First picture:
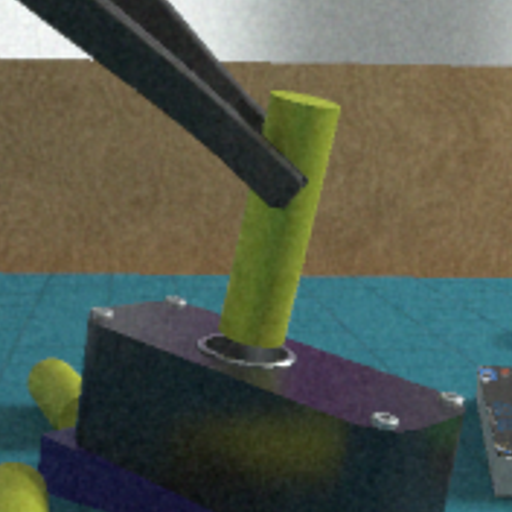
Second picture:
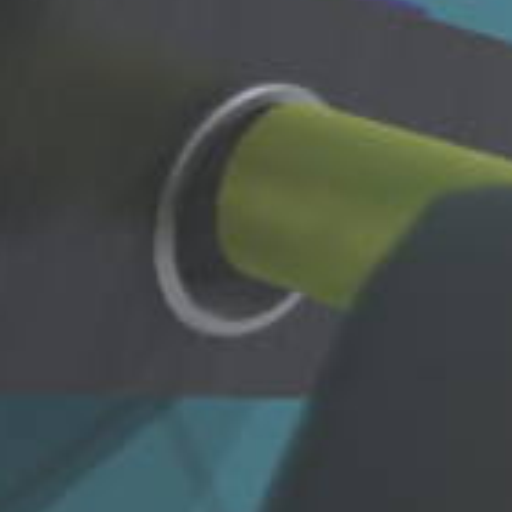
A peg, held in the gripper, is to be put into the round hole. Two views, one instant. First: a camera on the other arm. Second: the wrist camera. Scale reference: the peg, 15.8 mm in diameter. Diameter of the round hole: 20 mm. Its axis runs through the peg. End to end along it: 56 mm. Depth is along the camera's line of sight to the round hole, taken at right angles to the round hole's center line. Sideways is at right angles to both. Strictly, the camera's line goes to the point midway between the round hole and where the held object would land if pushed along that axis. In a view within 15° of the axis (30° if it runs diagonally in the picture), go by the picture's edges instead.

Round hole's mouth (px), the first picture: (246, 348)
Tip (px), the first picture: (251, 334)
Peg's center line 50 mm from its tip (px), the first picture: (300, 124)
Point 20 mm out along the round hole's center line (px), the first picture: (259, 264)
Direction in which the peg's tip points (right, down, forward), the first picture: [-0.20, 0.93, 0.32]
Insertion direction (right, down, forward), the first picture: [-0.13, 0.96, 0.26]
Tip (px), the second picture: (280, 188)
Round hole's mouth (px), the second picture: (261, 211)
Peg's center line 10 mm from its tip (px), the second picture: (367, 216)
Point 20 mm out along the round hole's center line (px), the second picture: (425, 270)
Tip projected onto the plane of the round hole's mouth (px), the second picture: (259, 181)
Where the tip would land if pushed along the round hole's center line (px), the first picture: (249, 345)
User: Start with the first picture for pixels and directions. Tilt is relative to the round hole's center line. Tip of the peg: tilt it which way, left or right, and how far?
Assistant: 4.2° to the right
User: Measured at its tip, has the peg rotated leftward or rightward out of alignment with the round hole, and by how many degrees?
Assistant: Leftward, 4.2°
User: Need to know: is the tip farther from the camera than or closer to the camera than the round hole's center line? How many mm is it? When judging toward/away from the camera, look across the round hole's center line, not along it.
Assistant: Farther, 2.9 mm
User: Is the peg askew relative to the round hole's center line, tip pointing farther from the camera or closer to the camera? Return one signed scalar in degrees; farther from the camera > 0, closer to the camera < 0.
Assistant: 2.9
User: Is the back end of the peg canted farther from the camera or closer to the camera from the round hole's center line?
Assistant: Closer
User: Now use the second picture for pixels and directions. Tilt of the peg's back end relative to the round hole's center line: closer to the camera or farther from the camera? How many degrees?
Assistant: Farther, 5.1°
